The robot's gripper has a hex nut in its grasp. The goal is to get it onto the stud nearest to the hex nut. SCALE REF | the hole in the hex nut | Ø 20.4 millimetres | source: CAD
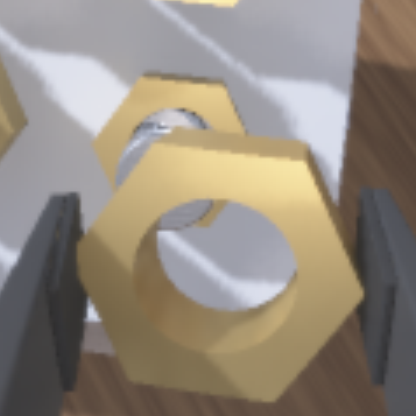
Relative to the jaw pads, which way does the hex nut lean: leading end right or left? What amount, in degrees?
7 degrees right

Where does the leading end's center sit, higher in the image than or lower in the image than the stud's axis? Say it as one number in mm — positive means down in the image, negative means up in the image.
0.3

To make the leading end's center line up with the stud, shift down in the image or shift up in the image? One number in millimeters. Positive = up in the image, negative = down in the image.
0.3

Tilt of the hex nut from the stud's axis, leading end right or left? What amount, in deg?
7 degrees right

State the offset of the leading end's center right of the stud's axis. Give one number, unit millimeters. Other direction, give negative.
10.9

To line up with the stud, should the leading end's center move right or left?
Left

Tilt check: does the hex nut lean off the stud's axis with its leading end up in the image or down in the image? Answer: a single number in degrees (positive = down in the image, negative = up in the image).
1
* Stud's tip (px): [166, 182]
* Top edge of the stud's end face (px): [166, 134]
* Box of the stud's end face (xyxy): [118, 134, 215, 228]
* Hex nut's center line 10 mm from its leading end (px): [220, 262]
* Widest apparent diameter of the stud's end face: 97 px
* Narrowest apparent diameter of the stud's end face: 93 px
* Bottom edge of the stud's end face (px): [167, 228]
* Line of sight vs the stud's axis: 12 degrees
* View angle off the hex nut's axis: 16 degrees
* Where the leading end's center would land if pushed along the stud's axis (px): [225, 183]
